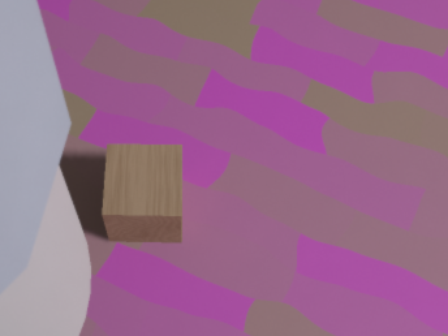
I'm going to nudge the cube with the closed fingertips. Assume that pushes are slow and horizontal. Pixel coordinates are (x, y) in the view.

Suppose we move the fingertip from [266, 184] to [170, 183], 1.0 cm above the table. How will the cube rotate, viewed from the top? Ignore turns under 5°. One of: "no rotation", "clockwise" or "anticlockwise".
anticlockwise
